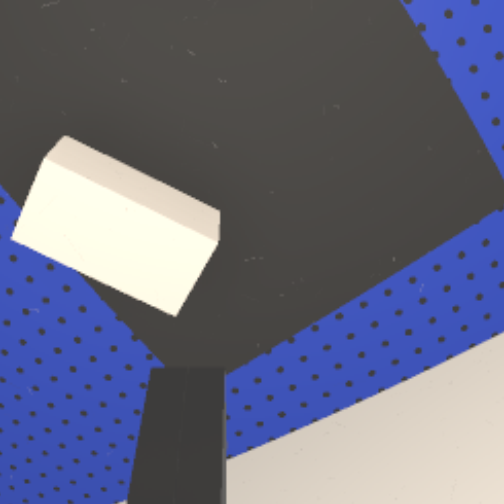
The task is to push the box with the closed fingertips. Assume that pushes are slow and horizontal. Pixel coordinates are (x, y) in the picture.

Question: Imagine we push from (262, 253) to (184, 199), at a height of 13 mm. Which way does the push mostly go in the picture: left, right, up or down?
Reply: left

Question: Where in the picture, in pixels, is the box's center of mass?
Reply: (118, 224)

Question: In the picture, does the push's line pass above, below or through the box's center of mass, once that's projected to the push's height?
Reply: Above it

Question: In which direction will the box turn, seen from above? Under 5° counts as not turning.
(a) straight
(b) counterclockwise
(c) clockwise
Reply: b
